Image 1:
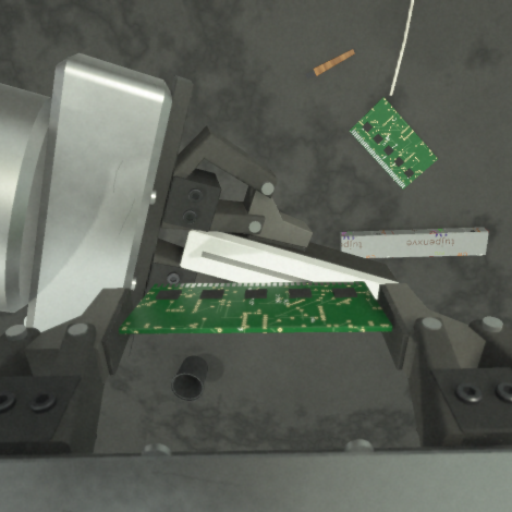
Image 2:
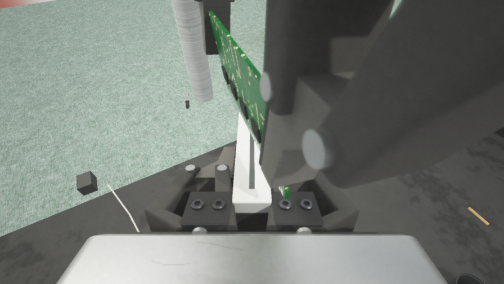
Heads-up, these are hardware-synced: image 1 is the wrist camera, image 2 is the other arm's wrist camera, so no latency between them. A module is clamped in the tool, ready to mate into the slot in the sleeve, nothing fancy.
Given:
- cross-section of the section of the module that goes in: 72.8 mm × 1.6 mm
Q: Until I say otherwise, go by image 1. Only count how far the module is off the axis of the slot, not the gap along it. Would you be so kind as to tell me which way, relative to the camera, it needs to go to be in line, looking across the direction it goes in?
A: Away from the camera
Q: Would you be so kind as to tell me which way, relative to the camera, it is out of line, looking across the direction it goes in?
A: Toward the camera
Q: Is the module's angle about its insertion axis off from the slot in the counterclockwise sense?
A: Yes.
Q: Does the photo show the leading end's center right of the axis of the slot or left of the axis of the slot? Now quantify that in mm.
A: left, 13.5 mm
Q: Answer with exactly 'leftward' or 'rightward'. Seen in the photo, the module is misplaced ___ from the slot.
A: leftward
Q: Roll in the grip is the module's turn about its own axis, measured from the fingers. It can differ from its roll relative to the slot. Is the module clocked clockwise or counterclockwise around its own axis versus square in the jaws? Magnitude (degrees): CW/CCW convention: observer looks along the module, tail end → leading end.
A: counterclockwise, 1°
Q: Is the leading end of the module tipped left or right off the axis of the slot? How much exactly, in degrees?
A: right, 3°
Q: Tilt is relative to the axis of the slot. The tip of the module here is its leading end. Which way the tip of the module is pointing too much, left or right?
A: It points too much to the right.
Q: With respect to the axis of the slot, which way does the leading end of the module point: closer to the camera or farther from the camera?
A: farther
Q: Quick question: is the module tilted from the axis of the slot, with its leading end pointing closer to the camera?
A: no
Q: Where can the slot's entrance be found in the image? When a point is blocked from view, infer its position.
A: (295, 279)
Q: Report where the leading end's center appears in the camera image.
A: (258, 284)
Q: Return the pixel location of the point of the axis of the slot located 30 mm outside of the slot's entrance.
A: (306, 321)
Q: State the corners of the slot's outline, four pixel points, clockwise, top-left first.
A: (204, 251), (382, 300), (380, 305), (202, 257)
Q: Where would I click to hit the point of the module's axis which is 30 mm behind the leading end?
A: (255, 317)
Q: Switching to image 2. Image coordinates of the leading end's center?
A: (250, 130)
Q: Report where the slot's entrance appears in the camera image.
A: (251, 132)
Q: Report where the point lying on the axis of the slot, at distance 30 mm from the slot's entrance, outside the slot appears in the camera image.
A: (251, 79)
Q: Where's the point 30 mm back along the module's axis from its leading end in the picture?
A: (239, 68)
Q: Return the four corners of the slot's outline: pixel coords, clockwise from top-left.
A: (250, 98), (253, 98), (254, 187), (249, 187)
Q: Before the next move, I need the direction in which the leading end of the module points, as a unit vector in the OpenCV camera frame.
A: [0.13, 0.67, 0.73]
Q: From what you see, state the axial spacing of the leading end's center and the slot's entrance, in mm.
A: 13.5 mm
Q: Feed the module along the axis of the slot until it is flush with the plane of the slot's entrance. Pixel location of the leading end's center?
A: (250, 152)
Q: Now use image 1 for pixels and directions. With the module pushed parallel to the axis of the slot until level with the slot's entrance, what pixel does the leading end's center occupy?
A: (257, 267)
